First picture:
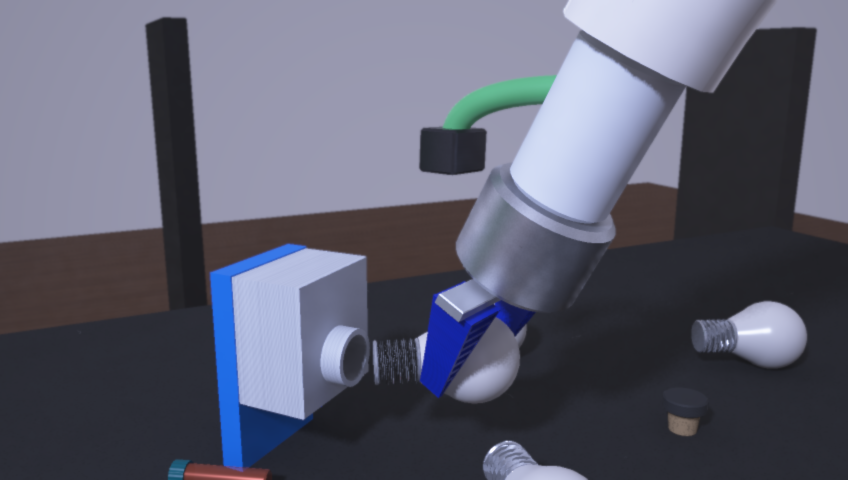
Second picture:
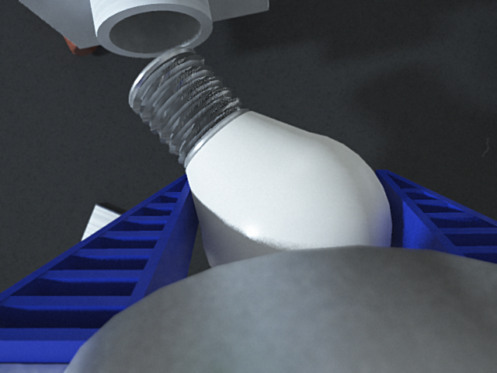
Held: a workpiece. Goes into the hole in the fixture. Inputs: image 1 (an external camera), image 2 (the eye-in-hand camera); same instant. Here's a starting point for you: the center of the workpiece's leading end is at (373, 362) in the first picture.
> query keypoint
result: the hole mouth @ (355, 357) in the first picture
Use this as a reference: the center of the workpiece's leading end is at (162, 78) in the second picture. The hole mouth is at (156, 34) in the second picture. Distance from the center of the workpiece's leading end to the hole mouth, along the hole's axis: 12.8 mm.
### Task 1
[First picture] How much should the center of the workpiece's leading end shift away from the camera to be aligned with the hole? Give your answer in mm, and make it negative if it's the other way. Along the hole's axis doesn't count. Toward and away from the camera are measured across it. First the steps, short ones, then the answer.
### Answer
The first picture: leading end at (373, 362), hole at (355, 357)
The second picture: leading end at (162, 78), hole at (156, 34)
Let g be the gap along the axis, d the offset away from the first picture's camera, and s the offset downward in the first picture
s ≈ 0.8 mm
In the first picture it looks 11.0 mm out along the axis: 0.88 g + 0.48 d = 11.0
In the second picture it looks -0.7 mm across the axis (right is positive): 0.97 d - 0.26 s = -0.7
Solving: g = 12.8 mm, d = -0.5 mm
Answer: 0.5
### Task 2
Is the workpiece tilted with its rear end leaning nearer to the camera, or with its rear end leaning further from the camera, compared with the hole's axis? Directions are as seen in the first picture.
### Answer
Further
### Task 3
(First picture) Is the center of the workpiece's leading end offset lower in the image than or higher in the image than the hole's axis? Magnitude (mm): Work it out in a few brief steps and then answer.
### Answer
Leading end at (373, 362), hole at (355, 357)
Gap along the axis ≈ 12.8 mm
Pushed straight in, it lands at (354, 358)
Its miss has a component of 1.4 px toward the bottom of the picture
Scale that way ≈ 1.77 px/mm
Offset = 1.4 / 1.77 = 0.8 mm
Answer: Lower, 0.8 mm
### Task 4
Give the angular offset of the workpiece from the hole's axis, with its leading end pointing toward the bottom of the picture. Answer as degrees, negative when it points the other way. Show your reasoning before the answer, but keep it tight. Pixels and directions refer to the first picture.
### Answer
Leading end at (373, 362)
50 mm back along its center line: (461, 357)
If it were straight, that would be at (454, 379)
The difference has a component of 23.2 px toward the top of the picture
At about 1.83 px/mm, that's 23.2 / 1.83 = 12.7 mm
Its rear end leans asin(12.7 / 50) = 15° that way, so its leading end points toward the bottom of the picture
Answer: 15
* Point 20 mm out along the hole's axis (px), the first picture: (385, 363)
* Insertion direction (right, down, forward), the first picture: [-0.90, -0.10, 0.43]
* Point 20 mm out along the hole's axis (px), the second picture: (168, 101)
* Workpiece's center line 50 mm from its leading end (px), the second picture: (275, 204)
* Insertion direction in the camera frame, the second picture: [-0.18, -0.98, 0.02]
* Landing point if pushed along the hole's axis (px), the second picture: (154, 35)
